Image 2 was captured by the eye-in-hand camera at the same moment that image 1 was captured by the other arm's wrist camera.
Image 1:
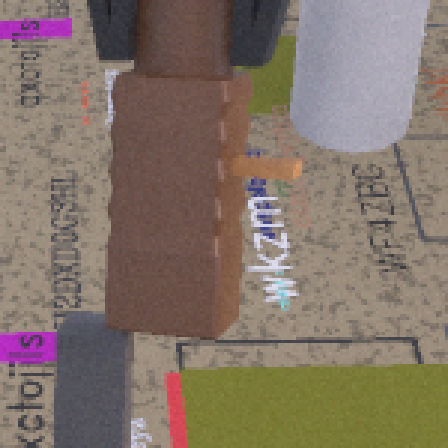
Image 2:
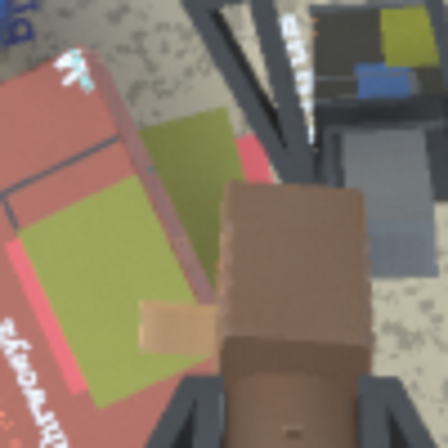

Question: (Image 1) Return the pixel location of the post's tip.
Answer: (95, 317)

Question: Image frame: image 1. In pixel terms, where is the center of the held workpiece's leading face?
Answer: (171, 323)

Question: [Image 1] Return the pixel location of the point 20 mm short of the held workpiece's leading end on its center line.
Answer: (180, 144)

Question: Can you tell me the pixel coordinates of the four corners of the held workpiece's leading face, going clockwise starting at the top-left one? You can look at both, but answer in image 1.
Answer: (101, 328), (130, 305), (240, 317), (216, 342)

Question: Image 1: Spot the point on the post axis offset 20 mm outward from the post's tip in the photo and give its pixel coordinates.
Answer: (97, 148)

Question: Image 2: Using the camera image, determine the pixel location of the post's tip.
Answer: (392, 254)

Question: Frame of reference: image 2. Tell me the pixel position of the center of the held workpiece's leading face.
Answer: (290, 234)

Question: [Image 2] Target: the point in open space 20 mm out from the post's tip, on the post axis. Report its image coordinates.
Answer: (400, 348)

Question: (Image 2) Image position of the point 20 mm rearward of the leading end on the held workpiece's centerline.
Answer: (290, 348)

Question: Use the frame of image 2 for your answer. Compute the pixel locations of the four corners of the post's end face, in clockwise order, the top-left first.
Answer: (358, 237), (424, 233), (426, 271), (361, 274)

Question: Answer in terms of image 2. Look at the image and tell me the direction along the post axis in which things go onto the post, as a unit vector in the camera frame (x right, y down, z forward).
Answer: [0.08, -0.31, 0.95]

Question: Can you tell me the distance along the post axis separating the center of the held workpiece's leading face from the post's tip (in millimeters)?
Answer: 1

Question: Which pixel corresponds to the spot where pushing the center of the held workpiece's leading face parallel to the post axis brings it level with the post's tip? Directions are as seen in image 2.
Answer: (291, 229)

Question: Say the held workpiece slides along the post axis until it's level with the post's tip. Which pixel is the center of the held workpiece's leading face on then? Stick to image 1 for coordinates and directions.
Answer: (171, 333)

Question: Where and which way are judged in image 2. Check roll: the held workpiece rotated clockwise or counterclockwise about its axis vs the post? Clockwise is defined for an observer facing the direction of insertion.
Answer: clockwise

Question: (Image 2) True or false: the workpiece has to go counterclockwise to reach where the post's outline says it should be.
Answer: True.

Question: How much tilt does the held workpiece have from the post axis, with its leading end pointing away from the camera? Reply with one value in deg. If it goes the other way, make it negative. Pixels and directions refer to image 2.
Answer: -6

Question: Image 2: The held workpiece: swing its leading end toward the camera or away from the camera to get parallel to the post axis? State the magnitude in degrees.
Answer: 6 degrees away

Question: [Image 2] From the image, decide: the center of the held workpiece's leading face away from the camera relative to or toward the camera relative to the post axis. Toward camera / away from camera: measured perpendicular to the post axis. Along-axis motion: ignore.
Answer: toward

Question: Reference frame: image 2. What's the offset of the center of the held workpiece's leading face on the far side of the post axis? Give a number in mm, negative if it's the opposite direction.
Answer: -3

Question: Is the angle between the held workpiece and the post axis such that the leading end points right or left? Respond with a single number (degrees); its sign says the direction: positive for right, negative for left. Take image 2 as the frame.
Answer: 0
